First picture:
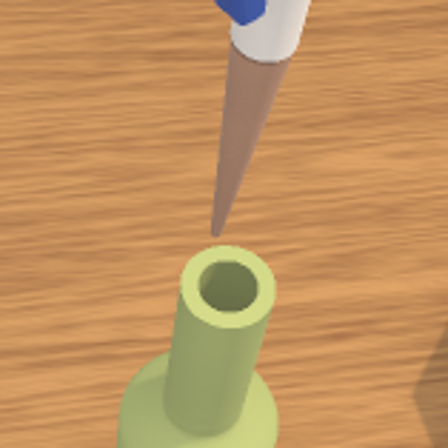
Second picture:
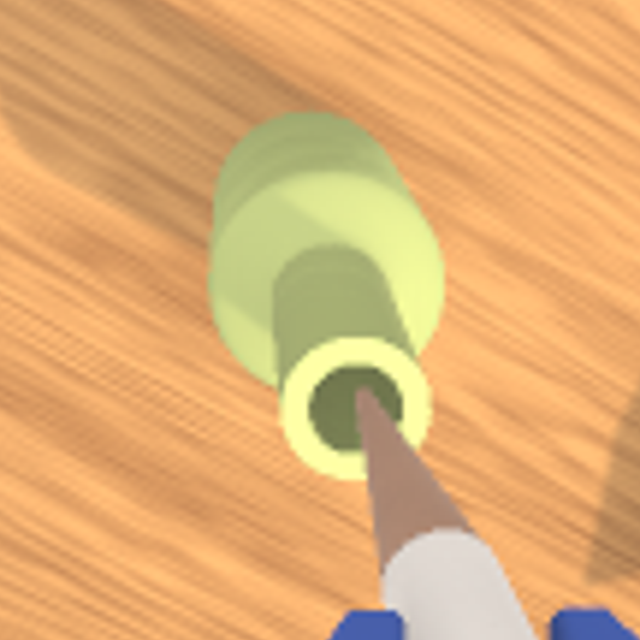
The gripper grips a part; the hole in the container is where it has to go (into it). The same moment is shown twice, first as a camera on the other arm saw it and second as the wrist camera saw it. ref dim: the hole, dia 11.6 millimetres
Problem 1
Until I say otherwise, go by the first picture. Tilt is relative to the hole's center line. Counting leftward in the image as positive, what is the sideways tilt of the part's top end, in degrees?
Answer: -1.9°

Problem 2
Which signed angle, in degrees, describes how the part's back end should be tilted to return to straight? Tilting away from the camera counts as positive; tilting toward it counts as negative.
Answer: -2.1°

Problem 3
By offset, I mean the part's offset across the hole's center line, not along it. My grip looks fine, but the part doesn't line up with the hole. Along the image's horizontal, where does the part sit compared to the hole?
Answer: To the left of it.

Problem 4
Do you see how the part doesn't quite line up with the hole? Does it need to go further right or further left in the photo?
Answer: It needs to go further right.

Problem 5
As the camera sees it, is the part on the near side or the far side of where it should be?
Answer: the far side
